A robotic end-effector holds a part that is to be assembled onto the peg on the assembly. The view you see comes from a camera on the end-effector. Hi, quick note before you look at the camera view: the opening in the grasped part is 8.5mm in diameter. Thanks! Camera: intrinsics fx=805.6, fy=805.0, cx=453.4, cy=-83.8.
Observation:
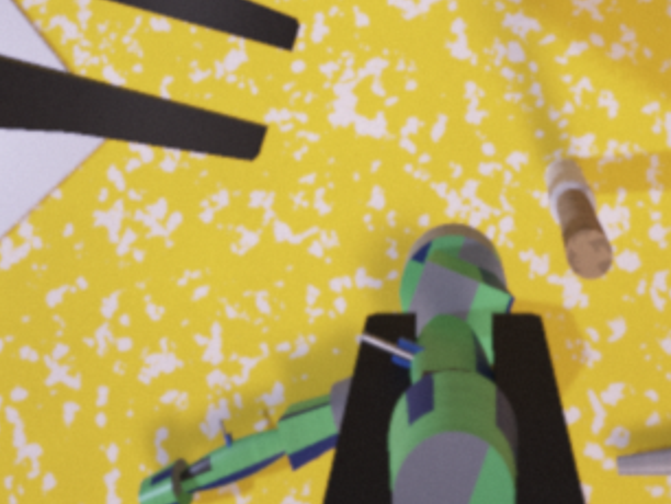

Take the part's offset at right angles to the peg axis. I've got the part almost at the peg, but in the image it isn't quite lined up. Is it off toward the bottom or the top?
bottom

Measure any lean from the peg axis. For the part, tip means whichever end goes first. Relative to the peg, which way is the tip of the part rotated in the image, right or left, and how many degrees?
Left, 5 degrees

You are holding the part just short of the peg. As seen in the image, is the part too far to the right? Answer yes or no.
No
